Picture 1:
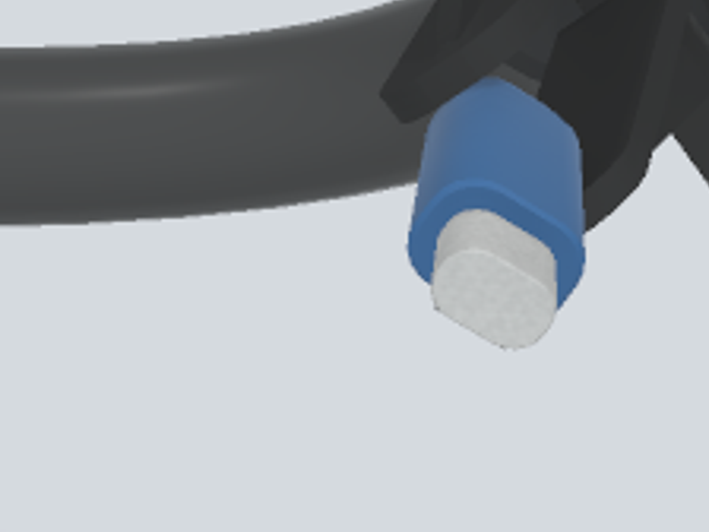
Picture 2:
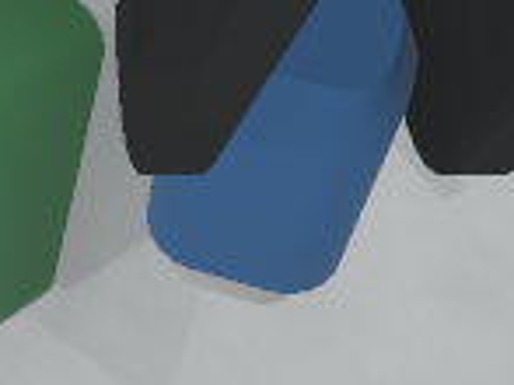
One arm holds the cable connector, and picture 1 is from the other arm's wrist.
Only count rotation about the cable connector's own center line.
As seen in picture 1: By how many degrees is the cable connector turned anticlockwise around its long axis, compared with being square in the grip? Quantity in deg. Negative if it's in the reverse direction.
20

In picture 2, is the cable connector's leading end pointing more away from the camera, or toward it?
away

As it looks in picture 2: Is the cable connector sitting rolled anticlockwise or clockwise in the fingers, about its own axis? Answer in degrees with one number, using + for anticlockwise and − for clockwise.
-20
